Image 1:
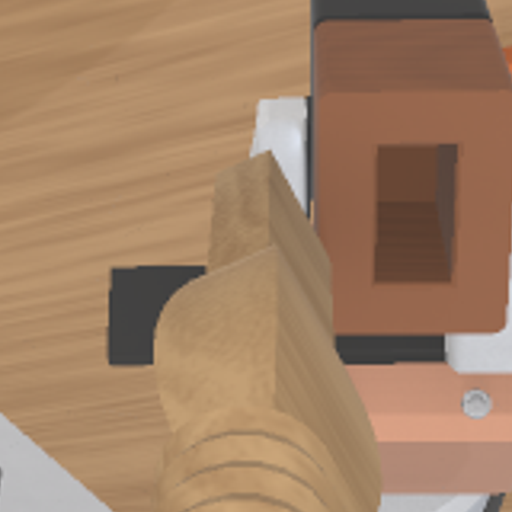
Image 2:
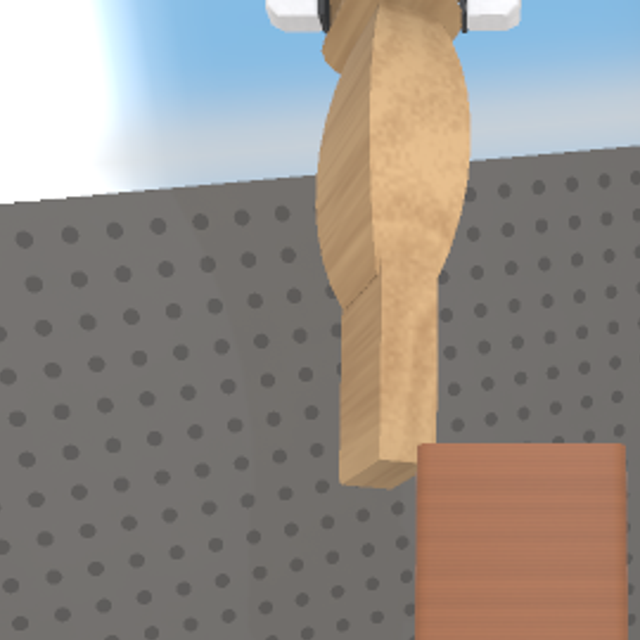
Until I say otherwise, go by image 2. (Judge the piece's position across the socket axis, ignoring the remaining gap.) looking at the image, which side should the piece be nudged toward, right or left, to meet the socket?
right
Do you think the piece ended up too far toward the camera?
No
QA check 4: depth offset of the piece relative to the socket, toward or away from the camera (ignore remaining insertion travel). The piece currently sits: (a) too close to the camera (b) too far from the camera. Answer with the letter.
b
